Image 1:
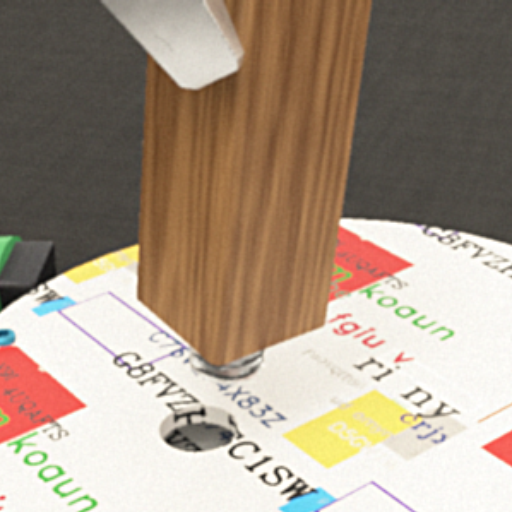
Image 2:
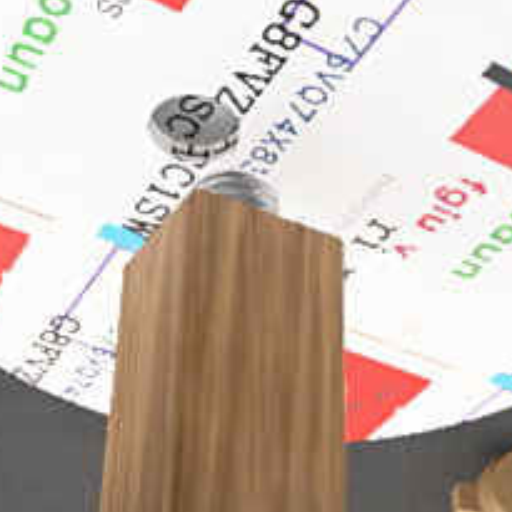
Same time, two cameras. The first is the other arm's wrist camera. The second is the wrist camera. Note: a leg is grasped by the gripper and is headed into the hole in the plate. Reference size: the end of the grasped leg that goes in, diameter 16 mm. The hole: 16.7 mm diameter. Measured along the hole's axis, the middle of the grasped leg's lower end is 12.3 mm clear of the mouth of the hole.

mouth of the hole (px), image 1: x=198, y=428
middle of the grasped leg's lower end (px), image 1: x=225, y=363
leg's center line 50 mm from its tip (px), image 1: x=246, y=142
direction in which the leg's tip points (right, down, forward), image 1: [-0.08, 0.79, 0.61]
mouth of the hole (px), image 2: x=194, y=129
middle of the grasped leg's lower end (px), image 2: x=234, y=192
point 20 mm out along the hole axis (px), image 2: x=187, y=210
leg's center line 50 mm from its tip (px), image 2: x=223, y=456
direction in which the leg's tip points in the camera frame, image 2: [-0.02, -0.83, 0.55]
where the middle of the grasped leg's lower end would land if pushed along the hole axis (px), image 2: x=237, y=143
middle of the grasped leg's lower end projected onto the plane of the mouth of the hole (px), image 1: x=227, y=411
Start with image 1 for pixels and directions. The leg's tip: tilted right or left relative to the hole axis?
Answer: left
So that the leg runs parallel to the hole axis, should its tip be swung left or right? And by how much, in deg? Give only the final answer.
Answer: right, 6°
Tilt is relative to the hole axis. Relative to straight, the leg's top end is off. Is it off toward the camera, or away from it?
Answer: toward
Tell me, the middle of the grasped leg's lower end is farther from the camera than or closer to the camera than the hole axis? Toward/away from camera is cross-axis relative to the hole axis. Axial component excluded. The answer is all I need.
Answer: farther
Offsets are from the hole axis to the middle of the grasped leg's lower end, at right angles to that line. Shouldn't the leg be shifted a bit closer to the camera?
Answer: Yes
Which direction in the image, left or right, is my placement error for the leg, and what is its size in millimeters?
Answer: Right, 6.4 mm
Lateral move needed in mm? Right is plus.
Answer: -6.4 mm
